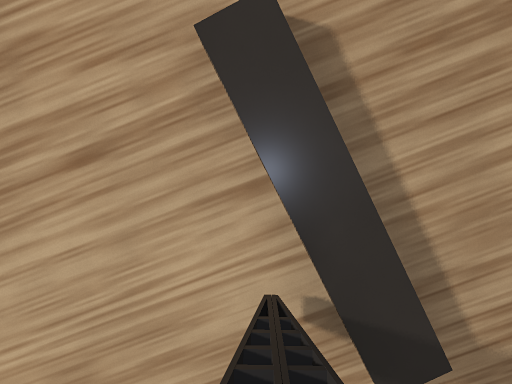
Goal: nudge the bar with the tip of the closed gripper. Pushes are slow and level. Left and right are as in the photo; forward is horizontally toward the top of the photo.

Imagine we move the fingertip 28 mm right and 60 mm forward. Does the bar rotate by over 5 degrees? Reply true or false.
false

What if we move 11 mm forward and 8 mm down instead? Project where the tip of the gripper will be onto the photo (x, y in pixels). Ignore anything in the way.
(270, 284)

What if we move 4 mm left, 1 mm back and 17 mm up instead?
(263, 326)

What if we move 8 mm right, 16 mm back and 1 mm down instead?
(284, 333)

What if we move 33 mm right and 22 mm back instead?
(327, 344)

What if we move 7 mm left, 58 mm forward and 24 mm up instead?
(258, 214)
